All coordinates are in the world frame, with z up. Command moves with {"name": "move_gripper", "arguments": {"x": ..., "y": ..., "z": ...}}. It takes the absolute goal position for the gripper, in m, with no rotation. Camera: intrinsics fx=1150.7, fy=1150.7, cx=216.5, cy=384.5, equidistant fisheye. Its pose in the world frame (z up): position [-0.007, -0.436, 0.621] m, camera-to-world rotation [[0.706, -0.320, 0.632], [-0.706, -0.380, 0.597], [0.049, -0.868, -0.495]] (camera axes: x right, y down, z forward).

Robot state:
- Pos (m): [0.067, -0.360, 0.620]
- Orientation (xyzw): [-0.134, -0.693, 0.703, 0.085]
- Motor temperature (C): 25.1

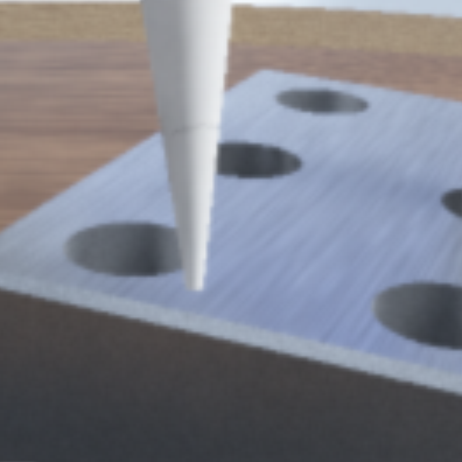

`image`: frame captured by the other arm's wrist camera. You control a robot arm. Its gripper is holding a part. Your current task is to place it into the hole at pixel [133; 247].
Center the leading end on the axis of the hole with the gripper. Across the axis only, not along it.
{"name": "move_gripper", "arguments": {"x": 0.072, "y": -0.345, "z": 0.620}}

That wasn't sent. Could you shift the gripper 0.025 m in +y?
{"name": "move_gripper", "arguments": {"x": 0.067, "y": -0.335, "z": 0.620}}
